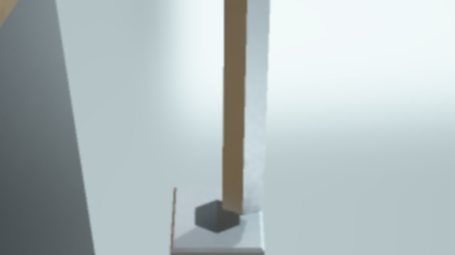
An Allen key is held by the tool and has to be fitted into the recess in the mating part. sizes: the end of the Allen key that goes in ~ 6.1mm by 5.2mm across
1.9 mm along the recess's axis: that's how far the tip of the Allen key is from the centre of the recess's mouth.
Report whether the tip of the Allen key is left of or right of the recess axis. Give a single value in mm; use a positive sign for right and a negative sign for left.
3.3

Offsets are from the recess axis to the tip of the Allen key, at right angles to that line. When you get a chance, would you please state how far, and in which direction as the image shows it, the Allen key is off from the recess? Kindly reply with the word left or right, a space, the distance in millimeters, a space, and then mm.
right 3.3 mm

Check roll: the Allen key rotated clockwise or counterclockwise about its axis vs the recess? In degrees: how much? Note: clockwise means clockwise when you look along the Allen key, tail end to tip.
Clockwise, 1.6°

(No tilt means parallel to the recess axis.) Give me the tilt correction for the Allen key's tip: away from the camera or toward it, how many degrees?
Away from the camera, 14.7°

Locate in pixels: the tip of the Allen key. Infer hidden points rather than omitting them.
(242, 206)

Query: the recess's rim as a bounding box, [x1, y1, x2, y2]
[194, 200, 240, 232]

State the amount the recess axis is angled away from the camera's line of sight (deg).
48.8°

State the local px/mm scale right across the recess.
7.7

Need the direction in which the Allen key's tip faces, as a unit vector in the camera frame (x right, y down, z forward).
[0.01, 0.89, 0.46]

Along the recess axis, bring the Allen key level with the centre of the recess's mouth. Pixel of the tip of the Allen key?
(242, 217)

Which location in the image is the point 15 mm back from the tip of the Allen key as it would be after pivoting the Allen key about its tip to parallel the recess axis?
(245, 108)
